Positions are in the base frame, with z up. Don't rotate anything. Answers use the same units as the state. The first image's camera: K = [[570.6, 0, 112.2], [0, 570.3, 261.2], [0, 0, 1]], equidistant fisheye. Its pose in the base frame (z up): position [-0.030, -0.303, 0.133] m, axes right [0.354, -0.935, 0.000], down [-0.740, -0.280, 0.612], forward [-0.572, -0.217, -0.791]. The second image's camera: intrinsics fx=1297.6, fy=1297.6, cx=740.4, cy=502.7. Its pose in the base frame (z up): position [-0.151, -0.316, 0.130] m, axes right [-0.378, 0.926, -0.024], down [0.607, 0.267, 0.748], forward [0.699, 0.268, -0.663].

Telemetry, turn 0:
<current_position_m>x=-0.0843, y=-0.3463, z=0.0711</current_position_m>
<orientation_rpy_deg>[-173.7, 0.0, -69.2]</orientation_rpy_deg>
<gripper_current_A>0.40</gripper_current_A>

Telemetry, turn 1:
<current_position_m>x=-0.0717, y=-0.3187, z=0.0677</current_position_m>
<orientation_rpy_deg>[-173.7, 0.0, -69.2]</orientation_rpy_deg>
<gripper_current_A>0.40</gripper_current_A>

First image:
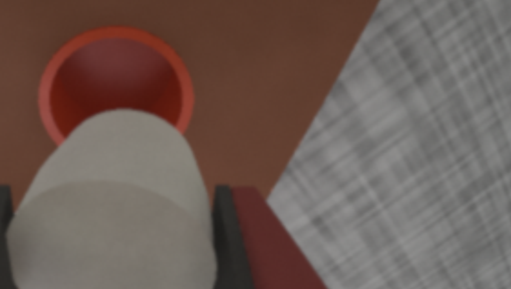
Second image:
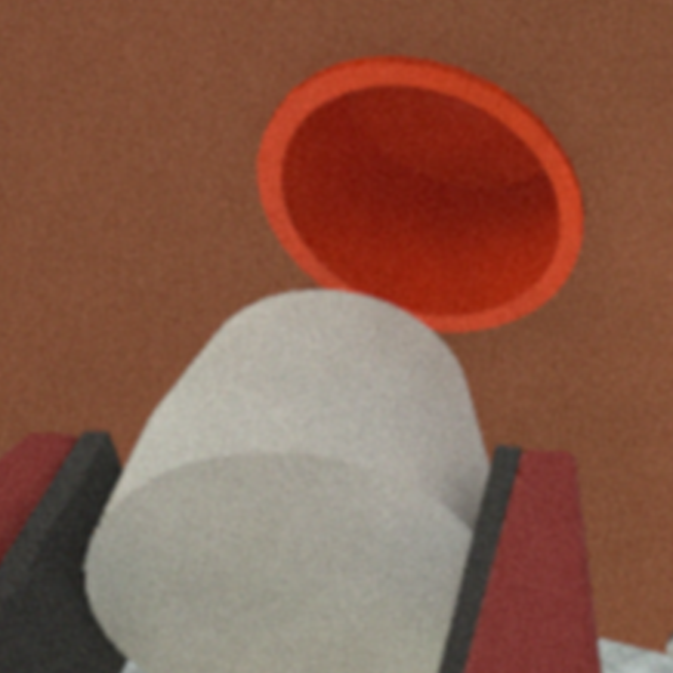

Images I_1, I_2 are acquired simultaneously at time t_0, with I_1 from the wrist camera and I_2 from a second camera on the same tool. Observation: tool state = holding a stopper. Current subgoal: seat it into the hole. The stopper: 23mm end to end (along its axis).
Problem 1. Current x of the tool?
-0.0717 m
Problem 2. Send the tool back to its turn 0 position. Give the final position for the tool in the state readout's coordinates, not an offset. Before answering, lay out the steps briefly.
Now at x=-0.0717, y=-0.3187, z=0.0677
Move by x=-0.0126, y=-0.0276, z=0.0034
x: -0.0717 - 0.0126 = -0.0843
y: -0.3187 - 0.0276 = -0.3463
z: 0.0677 + 0.0034 = 0.0711
Answer: x=-0.0843, y=-0.3463, z=0.0711
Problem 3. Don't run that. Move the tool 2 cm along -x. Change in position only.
x=-0.0200, y=0.0000, z=0.0000
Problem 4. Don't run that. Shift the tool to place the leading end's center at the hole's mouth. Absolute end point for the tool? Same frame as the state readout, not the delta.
x=-0.0717, y=-0.3168, z=0.0407
